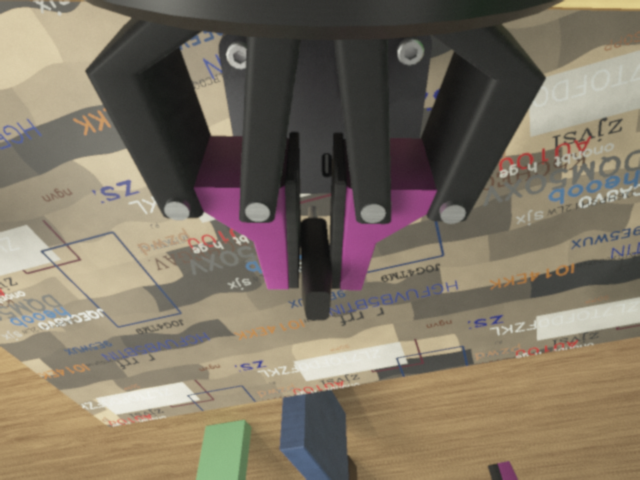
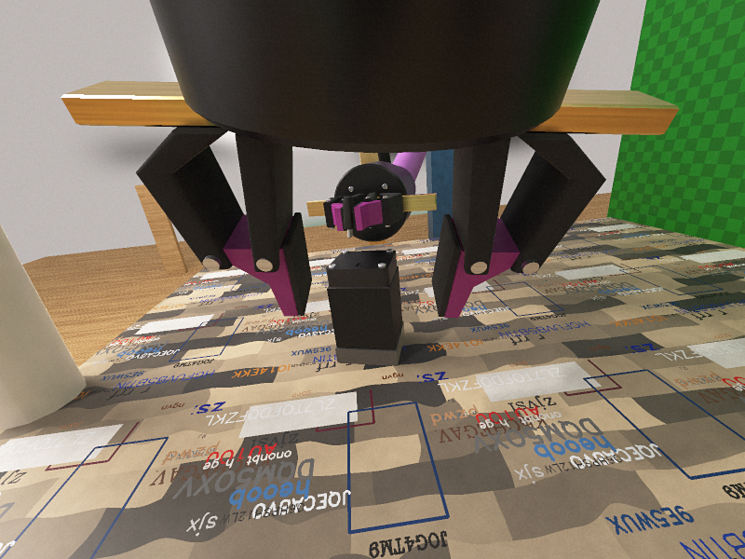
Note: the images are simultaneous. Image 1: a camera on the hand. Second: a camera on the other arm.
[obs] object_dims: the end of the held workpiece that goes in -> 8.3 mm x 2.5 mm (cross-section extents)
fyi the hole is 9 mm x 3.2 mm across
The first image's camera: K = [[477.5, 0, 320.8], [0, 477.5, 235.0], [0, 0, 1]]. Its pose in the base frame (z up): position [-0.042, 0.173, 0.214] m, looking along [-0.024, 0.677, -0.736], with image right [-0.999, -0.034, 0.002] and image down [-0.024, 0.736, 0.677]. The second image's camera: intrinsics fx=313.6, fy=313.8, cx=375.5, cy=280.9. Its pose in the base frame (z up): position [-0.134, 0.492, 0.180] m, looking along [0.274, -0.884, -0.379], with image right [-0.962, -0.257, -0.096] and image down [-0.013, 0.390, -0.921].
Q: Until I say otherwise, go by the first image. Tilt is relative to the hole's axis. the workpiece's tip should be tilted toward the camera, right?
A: yes
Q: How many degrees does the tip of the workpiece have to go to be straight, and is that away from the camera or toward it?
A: 4°, toward the camera
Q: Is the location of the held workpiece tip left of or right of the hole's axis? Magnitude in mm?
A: left, 4.0 mm
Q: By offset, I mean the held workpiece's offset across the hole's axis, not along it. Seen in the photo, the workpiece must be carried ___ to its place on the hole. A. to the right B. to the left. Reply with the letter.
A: A
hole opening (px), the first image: (326, 165)
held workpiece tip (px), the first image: (312, 218)
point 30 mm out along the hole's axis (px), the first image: (328, 232)
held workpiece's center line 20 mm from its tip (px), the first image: (315, 268)
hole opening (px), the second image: (358, 264)
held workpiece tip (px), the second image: (350, 237)
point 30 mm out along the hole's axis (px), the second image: (354, 230)
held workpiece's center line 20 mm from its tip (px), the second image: (348, 212)
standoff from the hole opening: 24.4 mm
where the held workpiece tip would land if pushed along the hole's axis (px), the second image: (353, 264)
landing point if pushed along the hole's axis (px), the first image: (313, 165)
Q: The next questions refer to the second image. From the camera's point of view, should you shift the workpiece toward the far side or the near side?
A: The near side
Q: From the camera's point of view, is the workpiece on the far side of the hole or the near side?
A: The far side
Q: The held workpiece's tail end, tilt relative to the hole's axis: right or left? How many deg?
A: right, 4°
